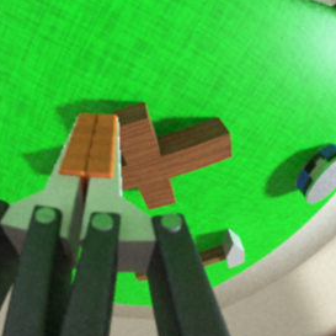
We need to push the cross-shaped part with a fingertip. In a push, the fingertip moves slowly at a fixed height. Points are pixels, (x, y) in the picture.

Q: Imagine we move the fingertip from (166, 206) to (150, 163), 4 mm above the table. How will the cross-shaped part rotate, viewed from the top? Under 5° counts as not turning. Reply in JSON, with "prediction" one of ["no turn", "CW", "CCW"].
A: {"prediction": "no turn"}
